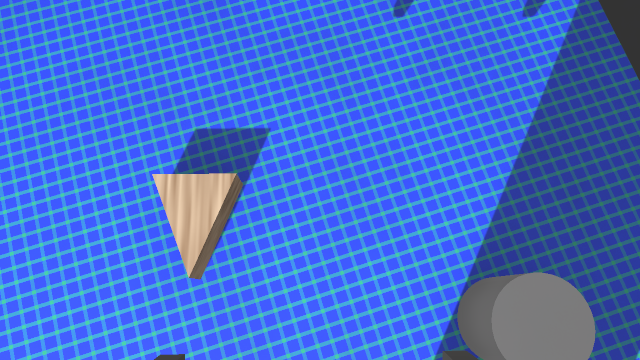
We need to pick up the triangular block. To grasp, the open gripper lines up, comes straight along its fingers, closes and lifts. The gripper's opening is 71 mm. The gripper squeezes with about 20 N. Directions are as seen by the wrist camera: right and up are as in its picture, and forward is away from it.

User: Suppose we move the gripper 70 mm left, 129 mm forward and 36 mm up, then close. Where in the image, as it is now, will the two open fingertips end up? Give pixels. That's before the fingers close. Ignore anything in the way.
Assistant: (123, 204) and (253, 203)

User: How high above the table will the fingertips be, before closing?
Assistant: 22 mm

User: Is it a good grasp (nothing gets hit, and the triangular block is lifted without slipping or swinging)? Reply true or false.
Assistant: true
